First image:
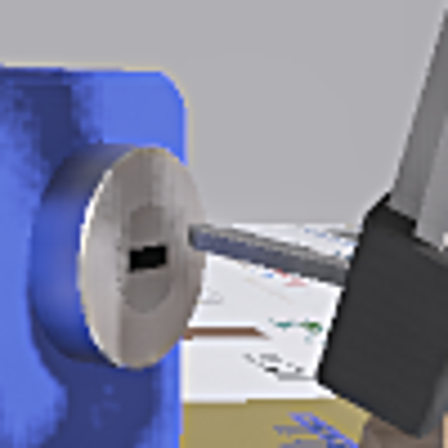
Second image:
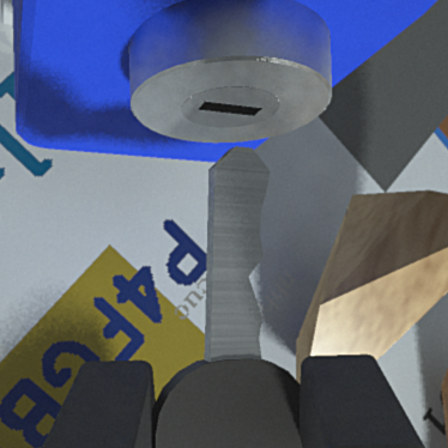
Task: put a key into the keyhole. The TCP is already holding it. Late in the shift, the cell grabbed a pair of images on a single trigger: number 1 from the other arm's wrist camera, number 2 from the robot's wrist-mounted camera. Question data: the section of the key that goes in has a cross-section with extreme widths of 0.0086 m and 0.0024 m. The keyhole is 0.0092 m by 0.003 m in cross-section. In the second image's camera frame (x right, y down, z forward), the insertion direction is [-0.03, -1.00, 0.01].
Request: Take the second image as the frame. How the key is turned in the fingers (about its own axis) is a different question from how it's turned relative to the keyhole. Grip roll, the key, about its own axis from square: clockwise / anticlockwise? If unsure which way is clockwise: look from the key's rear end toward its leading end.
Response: Clockwise
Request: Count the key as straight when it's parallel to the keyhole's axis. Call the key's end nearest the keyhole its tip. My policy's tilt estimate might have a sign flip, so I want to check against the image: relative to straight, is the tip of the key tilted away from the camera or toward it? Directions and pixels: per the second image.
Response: The tip is tilted toward the camera.
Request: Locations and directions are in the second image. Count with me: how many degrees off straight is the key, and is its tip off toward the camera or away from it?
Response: 7 degrees, toward the camera.
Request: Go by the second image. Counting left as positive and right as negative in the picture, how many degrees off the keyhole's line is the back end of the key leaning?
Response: 3°
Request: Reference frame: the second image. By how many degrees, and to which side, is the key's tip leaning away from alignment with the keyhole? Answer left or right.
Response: 3 degrees, right
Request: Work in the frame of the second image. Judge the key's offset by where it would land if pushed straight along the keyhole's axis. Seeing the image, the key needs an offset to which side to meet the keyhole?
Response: The left
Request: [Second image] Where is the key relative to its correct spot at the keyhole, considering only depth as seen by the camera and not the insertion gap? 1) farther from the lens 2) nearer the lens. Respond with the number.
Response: 2
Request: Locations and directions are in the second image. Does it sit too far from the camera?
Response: No.
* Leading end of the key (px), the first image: (194, 233)
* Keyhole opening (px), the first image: (147, 258)
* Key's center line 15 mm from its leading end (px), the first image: (293, 258)
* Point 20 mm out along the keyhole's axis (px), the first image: (278, 271)
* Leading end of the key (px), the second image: (240, 148)
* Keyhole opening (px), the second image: (230, 108)
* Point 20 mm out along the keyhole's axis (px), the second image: (234, 242)
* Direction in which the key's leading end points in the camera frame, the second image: [0.02, -0.99, -0.12]
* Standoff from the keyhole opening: 7.3 mm
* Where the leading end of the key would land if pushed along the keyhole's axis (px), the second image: (239, 97)
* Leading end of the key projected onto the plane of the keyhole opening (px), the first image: (147, 229)
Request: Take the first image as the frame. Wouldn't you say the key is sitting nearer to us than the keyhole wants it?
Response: Yes
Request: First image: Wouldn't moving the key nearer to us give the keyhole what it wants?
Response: No
